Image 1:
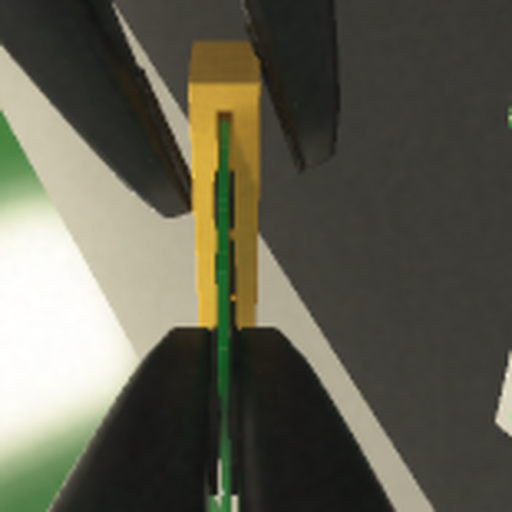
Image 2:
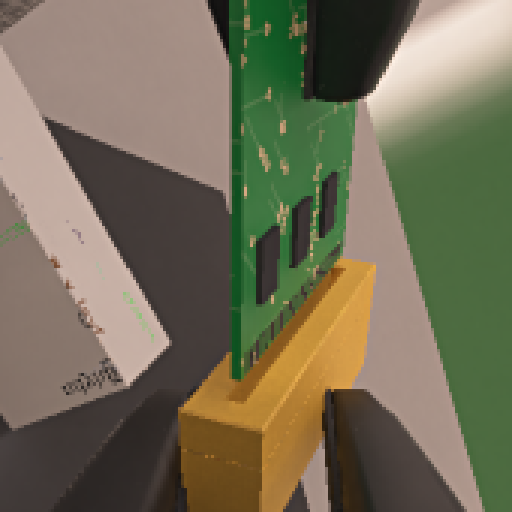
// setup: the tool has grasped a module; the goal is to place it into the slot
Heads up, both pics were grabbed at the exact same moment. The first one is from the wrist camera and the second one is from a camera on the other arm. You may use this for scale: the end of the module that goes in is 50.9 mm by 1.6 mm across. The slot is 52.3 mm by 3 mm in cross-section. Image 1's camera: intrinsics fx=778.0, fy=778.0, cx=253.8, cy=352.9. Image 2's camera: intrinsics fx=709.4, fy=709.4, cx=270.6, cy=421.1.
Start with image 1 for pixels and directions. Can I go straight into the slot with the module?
Yes. It's lined up and straight, so slide it straight in.
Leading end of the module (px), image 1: [226, 241]
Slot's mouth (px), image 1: [226, 234]
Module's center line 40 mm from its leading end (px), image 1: [224, 370]
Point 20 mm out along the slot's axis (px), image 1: [225, 290]
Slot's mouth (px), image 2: [295, 322]
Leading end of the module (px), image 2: [296, 307]
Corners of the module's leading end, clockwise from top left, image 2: [334, 254], [342, 256], [242, 380], [232, 378]
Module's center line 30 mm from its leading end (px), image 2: [306, 120]
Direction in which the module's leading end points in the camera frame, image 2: [-0.03, 0.81, 0.58]
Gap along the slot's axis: 2.9 mm
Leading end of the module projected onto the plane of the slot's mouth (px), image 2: [295, 322]
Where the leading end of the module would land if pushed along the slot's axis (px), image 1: [226, 234]
